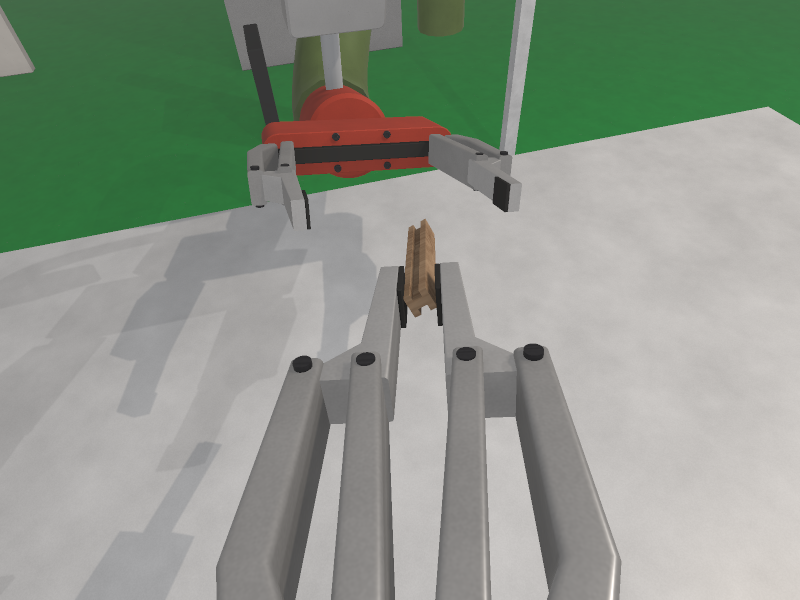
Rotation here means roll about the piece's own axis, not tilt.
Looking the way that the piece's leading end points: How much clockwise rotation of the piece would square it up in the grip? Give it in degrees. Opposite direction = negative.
24.2
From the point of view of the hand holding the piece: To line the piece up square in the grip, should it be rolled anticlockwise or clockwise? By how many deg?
Clockwise, 24.2°
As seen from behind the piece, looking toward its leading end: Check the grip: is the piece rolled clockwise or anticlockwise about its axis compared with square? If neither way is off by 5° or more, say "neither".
Anticlockwise
